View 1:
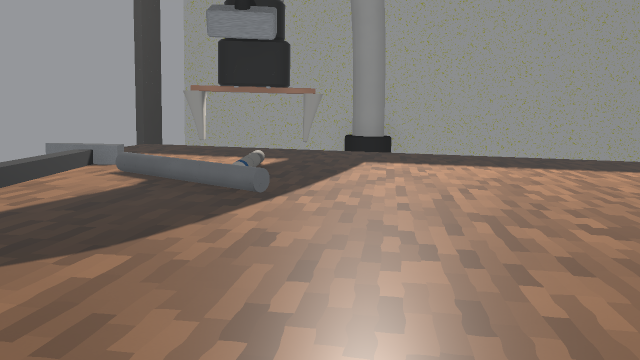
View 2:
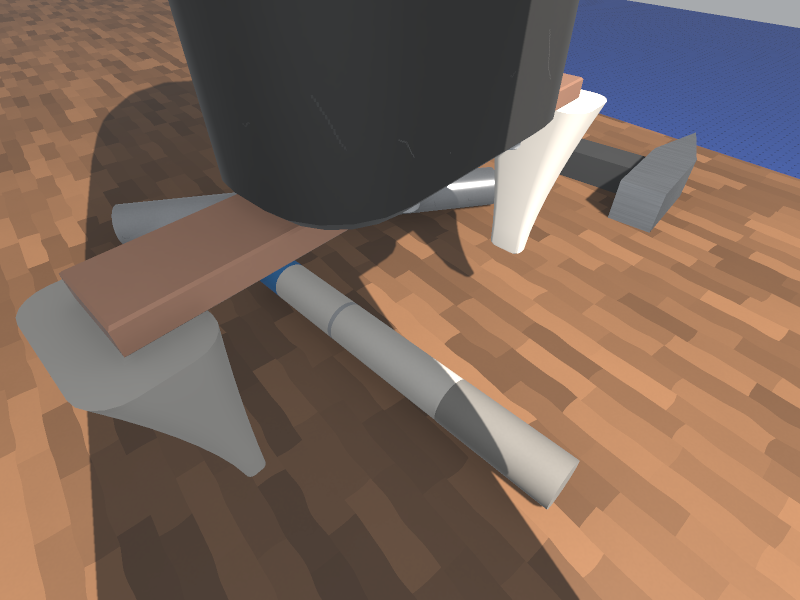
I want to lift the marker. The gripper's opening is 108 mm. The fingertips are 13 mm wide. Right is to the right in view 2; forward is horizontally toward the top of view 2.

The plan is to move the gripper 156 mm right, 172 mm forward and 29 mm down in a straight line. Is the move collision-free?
No.
